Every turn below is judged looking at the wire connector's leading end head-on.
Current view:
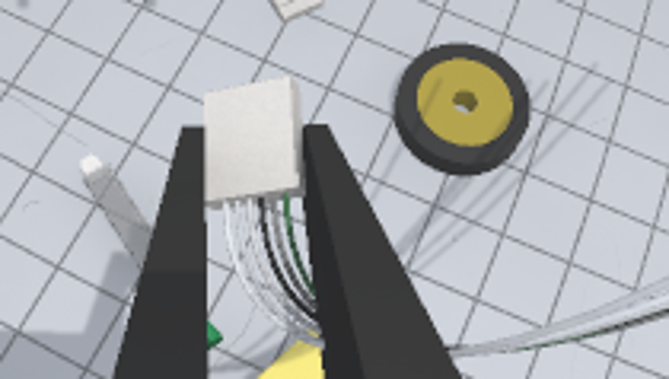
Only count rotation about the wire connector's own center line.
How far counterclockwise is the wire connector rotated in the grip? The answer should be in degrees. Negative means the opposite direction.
-25
